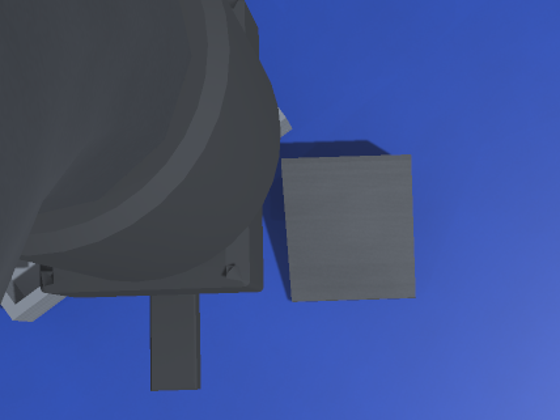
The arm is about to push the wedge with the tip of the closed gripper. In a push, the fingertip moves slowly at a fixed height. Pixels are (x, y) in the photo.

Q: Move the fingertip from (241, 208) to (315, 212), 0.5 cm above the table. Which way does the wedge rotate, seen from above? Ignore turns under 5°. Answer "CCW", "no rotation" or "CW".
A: no rotation
